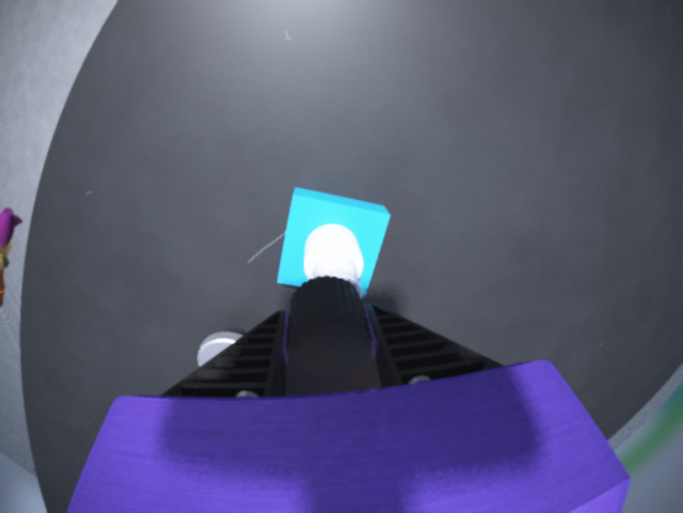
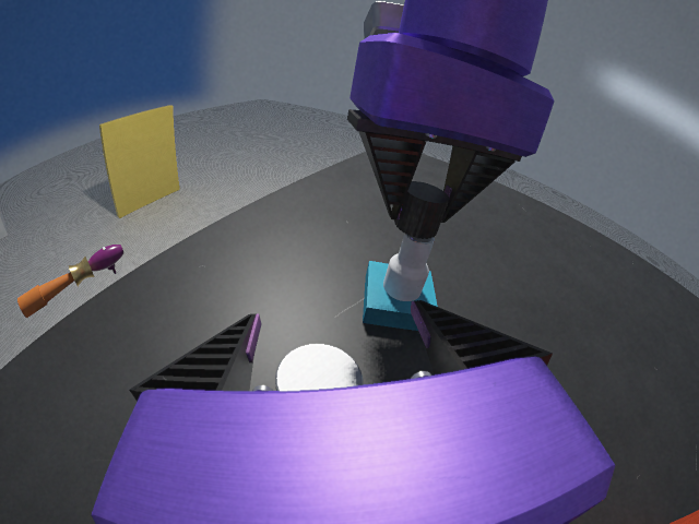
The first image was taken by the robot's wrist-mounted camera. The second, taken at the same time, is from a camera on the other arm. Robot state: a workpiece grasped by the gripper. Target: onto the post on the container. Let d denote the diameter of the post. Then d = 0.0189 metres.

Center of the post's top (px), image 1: (337, 295)
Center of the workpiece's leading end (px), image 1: (325, 306)
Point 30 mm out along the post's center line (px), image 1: (344, 346)
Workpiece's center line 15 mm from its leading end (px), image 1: (328, 331)
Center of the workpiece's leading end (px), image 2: (415, 226)
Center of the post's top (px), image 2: (420, 235)
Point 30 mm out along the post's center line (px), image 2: (434, 190)
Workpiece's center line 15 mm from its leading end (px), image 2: (422, 204)
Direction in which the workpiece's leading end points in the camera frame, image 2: [-0.16, 0.77, 0.62]
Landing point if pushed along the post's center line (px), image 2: (413, 235)
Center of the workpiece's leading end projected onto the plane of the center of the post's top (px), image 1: (325, 297)
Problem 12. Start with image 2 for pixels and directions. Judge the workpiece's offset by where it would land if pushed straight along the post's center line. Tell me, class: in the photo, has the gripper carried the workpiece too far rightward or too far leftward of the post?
It has carried it too far leftward.
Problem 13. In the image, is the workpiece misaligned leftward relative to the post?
Yes
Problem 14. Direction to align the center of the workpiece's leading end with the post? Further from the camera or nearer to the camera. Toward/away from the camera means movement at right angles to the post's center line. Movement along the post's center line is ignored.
Further
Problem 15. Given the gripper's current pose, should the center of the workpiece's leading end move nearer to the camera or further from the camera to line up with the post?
Further
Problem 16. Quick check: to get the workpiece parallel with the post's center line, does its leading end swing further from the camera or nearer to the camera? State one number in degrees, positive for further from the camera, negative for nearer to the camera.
0
